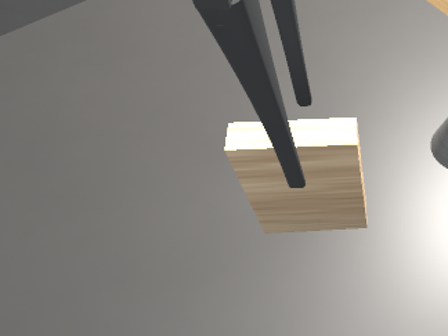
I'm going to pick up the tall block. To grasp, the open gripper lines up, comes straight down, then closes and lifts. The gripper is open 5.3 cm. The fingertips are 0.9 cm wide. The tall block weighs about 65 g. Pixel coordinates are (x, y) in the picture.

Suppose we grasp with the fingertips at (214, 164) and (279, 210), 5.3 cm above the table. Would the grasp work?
No
